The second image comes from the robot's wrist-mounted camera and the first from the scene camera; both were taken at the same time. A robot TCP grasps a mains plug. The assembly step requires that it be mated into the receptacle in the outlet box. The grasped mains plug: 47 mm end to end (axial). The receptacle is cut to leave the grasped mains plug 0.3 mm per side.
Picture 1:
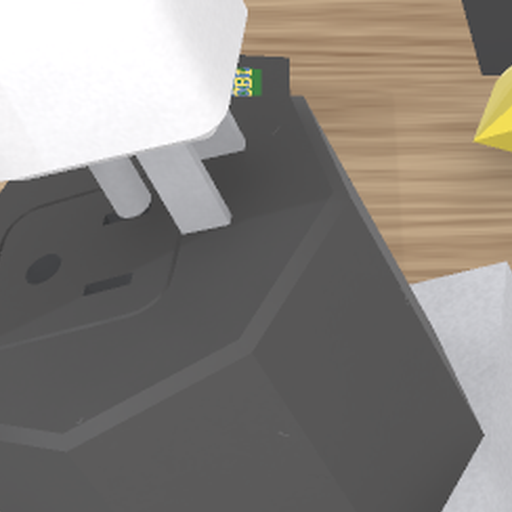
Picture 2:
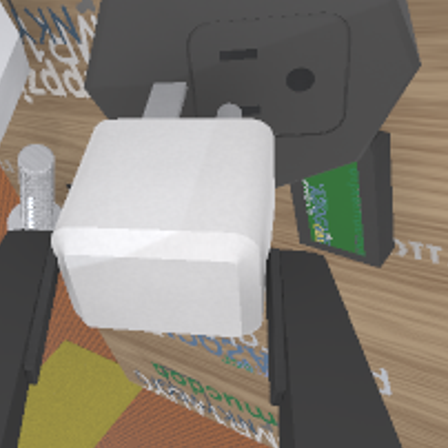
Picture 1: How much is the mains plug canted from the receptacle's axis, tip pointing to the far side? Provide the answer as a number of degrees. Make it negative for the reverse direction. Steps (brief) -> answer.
If it were straight, the mains plug would be seen about 57° from end-on
It's seen about 53° from end-on
Its tail end leans 57 - 53 = 4° to the near side, so its tip points to the far side
So: +4
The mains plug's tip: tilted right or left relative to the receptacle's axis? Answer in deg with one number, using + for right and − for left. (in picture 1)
-2
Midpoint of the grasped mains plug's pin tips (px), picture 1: (177, 197)
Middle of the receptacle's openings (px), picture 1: (82, 258)
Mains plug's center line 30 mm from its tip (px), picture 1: (71, 14)
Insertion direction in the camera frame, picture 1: [0.49, 0.61, 0.63]
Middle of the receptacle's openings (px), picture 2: (268, 82)
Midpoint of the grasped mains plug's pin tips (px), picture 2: (200, 112)
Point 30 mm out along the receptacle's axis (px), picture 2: (266, 195)
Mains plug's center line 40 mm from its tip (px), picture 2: (163, 261)
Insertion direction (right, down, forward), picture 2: [0.12, -0.77, 0.63]
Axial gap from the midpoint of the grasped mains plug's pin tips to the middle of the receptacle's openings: 1.1 mm
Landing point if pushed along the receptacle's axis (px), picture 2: (200, 109)
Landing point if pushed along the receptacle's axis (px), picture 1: (181, 203)
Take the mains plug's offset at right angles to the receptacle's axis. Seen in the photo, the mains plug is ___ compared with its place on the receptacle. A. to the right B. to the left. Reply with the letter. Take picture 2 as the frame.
B
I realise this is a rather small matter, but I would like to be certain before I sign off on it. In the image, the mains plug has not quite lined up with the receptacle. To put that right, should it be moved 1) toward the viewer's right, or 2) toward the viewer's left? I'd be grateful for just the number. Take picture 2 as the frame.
1
